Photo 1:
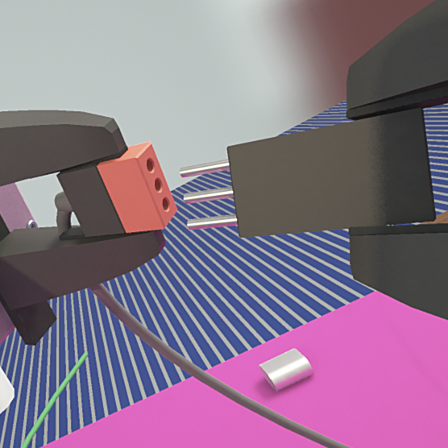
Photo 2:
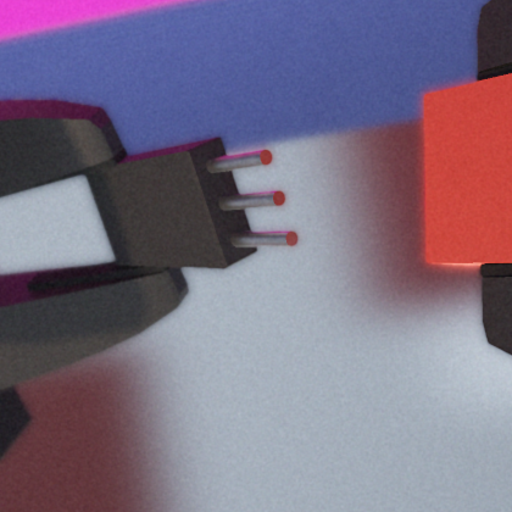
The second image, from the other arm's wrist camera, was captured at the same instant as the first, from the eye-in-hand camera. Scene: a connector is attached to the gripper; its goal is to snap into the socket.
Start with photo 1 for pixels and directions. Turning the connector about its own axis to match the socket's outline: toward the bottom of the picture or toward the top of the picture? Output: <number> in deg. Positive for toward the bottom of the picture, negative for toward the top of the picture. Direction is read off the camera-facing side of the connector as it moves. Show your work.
Across its leading end, its midline runs from (181, 167) to (190, 229)
Matched to the socket, that would run from (176, 171) to (194, 225)
So it's rolled about 25° toward the top of the picture
So: 25
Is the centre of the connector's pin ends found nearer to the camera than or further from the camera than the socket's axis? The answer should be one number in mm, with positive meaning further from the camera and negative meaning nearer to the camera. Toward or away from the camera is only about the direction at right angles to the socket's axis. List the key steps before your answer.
Photo 1: leading end at (185, 198), socket at (158, 185)
Photo 2: leading end at (279, 198), socket at (444, 181)
Let g be the gap along the axis, d the offset away from photo 1's camera, and s the offset downward in photo 1
s ≈ 3.7 mm
In photo 1 it looks 4.6 mm out along the axis: 0.87 g + 0.5 d - 0.01 s = 4.6
In photo 2 it looks 16.6 mm out along the axis: 0.86 g - 0.49 d + 0.14 s = 16.6
Solving: g = 12.0 mm, d = -11.7 mm
So: -11.7
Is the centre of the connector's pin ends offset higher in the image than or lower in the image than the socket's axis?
lower
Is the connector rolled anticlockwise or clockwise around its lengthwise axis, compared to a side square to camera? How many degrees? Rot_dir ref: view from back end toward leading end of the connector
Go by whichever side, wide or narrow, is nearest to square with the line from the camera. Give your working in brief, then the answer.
Across its leading end, its midline runs from (181, 167) to (190, 229)
Square to the camera, that would run from (181, 167) to (189, 229)
So it's rolled about 1° anticlockwise
So: 1 degree anticlockwise
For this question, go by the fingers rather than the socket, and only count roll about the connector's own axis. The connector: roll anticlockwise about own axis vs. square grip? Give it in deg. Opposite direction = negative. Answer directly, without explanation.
10
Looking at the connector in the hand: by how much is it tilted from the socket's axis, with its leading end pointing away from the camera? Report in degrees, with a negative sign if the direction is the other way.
-6
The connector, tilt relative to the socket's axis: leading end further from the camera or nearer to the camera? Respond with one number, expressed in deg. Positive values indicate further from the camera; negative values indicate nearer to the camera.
-6
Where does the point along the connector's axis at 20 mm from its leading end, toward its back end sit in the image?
(300, 182)
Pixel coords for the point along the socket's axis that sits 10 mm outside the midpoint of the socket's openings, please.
(199, 177)
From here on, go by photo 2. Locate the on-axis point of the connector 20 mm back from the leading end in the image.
(176, 206)
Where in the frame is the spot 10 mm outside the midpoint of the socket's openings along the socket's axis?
(363, 191)
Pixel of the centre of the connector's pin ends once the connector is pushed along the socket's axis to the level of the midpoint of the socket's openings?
(373, 186)
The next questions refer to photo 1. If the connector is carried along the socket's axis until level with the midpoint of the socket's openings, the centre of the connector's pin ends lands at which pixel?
(133, 206)
